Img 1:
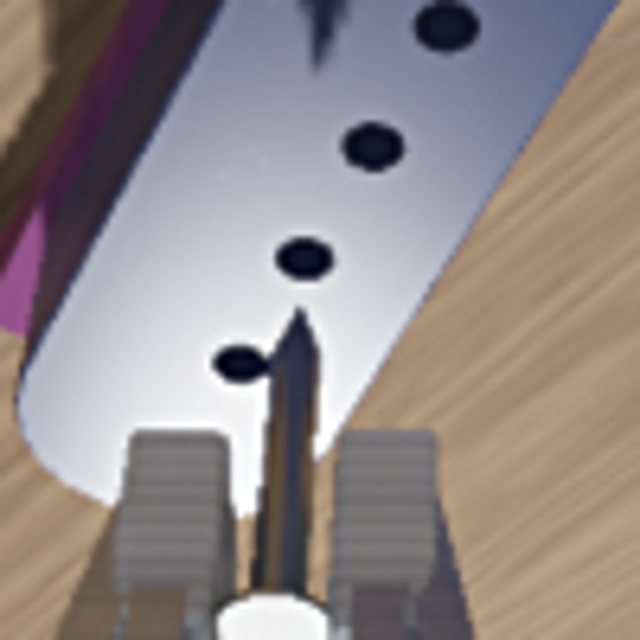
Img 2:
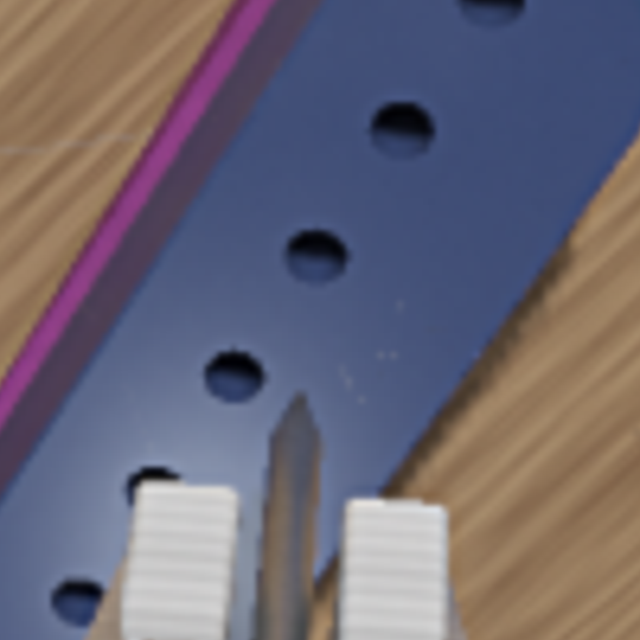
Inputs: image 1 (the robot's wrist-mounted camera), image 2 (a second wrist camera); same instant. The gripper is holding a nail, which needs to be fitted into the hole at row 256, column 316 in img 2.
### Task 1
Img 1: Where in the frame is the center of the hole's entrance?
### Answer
[304, 259]

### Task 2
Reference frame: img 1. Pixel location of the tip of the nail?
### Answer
[300, 308]

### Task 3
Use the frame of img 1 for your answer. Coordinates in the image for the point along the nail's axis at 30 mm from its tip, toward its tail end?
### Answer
[278, 588]

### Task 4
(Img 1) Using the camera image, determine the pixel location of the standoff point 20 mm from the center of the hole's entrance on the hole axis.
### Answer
[292, 442]

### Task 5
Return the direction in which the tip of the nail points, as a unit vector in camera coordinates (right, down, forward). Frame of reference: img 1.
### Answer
[0.00, -0.52, 0.85]

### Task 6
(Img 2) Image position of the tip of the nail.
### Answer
[300, 393]

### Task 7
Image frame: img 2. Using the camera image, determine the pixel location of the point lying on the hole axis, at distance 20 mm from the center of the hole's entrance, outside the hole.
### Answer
[307, 391]

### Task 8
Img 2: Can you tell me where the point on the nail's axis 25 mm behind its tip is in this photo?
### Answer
[281, 622]

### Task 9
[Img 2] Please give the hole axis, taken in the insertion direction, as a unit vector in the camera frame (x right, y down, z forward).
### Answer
[-0.01, -0.44, 0.90]

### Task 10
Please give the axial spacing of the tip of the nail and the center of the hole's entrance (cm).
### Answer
1.2 cm

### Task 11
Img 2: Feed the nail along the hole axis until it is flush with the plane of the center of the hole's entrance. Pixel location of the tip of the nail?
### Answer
[305, 316]

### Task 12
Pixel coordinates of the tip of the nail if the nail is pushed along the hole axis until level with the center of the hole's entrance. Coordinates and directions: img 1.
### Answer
[307, 207]

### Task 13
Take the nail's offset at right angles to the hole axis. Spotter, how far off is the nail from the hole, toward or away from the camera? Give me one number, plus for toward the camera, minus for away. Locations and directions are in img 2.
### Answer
-5 mm

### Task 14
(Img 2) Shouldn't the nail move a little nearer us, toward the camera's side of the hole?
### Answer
Yes

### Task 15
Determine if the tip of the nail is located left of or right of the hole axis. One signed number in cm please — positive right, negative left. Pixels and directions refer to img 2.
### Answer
-0.1

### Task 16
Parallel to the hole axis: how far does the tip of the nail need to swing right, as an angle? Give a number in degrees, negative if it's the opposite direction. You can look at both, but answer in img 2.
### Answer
0

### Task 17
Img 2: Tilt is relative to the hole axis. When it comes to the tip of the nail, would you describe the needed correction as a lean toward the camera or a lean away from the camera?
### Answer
Away

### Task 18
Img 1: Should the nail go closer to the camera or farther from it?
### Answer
Farther

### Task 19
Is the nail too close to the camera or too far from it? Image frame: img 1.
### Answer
Too close
